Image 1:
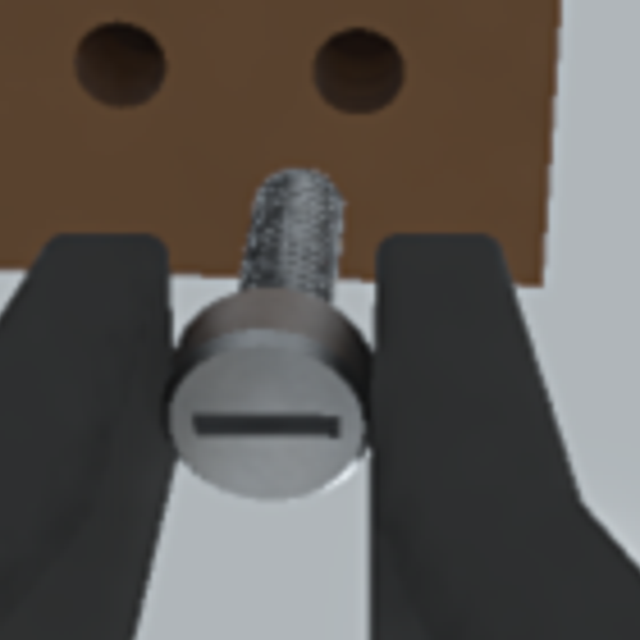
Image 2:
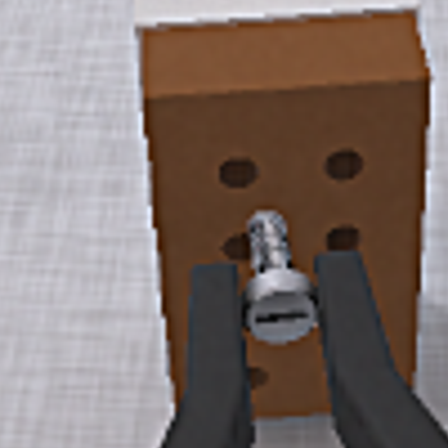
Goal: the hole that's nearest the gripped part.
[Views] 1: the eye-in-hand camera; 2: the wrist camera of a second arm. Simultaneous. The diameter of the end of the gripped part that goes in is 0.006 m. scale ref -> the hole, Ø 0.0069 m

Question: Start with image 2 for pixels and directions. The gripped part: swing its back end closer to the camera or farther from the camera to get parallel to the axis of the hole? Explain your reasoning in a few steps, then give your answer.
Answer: Tip at (266, 225)
20 mm back along its center line: (280, 307)
If it were straight, that would be at (277, 317)
The difference has a component of 9.1 px closer to the camera
At about 4.51 px/mm, that's 9.1 / 4.51 = 2.0 mm
Its back end leans asin(2.0 / 20) = 6° that way, so its tip points farther from the camera
Final answer: farther
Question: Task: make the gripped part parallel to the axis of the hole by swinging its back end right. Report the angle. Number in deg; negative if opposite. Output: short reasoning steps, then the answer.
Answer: Tip at (266, 225)
20 mm back along its center line: (280, 307)
If it were straight, that would be at (277, 317)
The difference has a component of 3.3 px right
At about 6.73 px/mm, that's 3.3 / 6.73 = 0.5 mm
Its back end leans asin(0.5 / 20) = 1° that way, so its tip points left
Final answer: -1
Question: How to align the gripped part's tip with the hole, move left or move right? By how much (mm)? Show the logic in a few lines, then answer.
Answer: Tip at (266, 225), hole at (238, 173)
Gap along the axis ≈ 16.5 mm
Pushed straight in, it lands at (258, 157)
Its miss has a component of 21.2 px right
Scale that way ≈ 5.97 px/mm
Offset = 21.2 / 5.97 = 3.6 mm
Final answer: 3.6 mm left
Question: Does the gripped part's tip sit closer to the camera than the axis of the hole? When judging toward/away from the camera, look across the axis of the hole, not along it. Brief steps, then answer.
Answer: Image 2: tip at (266, 225), hole at (238, 173)
Image 1: tip at (299, 205), hole at (358, 71)
Let g be the gap along the axis, d the offset away from image 2's camera, and s the offset to the right in image 2
s ≈ 3.6 mm
In image 2 it looks 8.8 mm out along the axis: 0.67 g + 0.74 d - 0.01 s = 8.8
In image 1 it looks 9.0 mm out along the axis: 0.35 g - 0.93 d + 0.09 s = 9.0
Solving: g = 16.6 mm, d = -3.1 mm
Final answer: yes
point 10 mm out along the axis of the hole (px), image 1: (355, 123)
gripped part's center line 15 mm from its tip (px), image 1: (278, 342)
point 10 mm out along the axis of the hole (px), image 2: (242, 213)
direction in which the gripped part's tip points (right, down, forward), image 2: [-0.14, -0.41, 0.90]
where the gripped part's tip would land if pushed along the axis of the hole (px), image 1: (312, 110)
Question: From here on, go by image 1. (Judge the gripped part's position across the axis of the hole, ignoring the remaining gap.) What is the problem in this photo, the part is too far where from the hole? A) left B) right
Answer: A
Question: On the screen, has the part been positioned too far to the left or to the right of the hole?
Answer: It has been positioned too far to the left.
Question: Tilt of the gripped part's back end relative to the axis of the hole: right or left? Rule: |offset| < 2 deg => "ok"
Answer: ok
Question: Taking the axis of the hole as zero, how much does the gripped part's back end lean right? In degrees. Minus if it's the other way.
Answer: -1
